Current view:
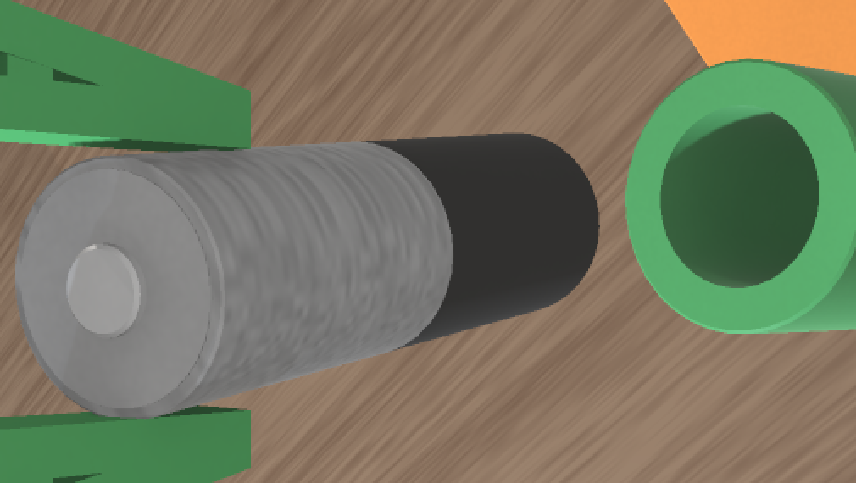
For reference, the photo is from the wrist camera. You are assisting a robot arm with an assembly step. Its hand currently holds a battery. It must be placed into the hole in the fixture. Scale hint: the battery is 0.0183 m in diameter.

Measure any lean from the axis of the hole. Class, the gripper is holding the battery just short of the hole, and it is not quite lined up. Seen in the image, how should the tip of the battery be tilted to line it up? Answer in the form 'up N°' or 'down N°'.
down 5°
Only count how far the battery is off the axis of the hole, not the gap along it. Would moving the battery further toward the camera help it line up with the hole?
Yes
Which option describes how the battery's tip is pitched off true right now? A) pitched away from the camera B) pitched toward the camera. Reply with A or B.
A
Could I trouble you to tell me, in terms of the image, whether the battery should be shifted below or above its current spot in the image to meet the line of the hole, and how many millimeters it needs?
Above, 4.0 mm
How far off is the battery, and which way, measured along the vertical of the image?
4.0 mm toward the bottom
